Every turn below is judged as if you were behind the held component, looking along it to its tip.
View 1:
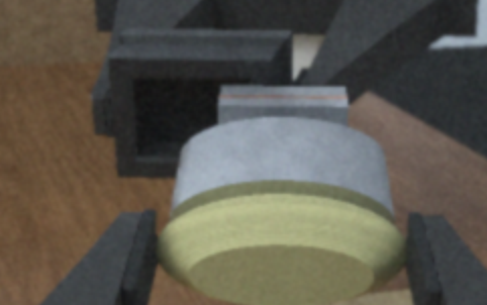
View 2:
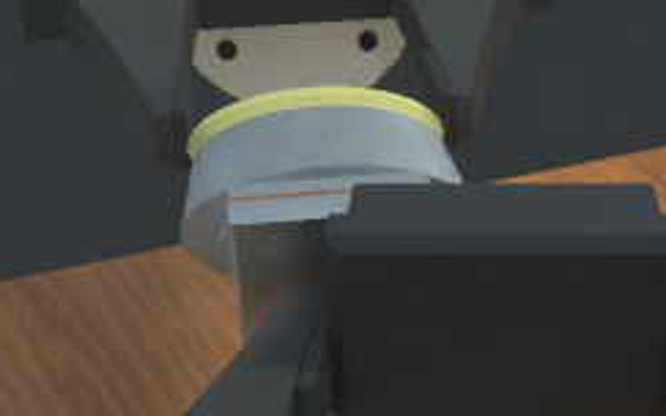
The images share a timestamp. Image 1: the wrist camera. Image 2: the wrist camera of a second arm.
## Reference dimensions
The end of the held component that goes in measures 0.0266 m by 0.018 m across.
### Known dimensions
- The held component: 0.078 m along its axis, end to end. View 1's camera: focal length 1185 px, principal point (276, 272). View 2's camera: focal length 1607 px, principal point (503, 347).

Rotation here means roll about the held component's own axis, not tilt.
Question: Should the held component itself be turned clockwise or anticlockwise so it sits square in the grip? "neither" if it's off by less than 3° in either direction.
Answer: neither
